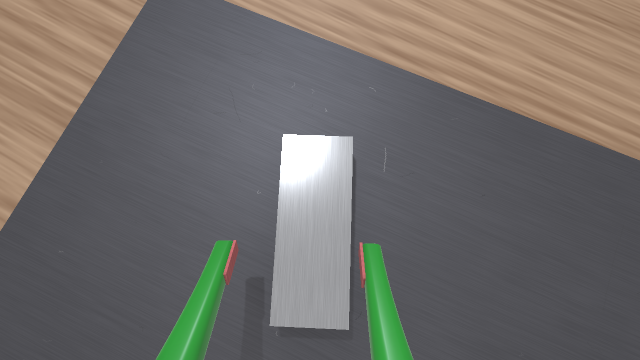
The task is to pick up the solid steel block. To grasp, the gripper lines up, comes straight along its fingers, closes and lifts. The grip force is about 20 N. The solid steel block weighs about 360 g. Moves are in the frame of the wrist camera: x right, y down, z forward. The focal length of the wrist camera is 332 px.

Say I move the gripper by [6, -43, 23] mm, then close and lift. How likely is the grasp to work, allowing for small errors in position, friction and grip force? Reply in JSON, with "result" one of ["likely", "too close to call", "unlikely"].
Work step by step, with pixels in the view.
Open fingertips: [264, 137] and [366, 139]
Their height above the table: 21 mm
Way in: clear.
Between the pads: nothing. They close 1 mm to the side of it.
Answer: {"result": "unlikely"}

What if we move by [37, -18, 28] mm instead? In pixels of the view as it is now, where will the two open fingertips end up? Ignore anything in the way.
[333, 192] and [432, 194]

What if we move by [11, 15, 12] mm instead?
[272, 277] and [383, 279]

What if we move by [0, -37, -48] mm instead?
[184, 123] and [384, 126]

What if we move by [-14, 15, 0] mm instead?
[198, 286] and [319, 289]

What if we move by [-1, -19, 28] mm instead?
[250, 190] and [349, 192]
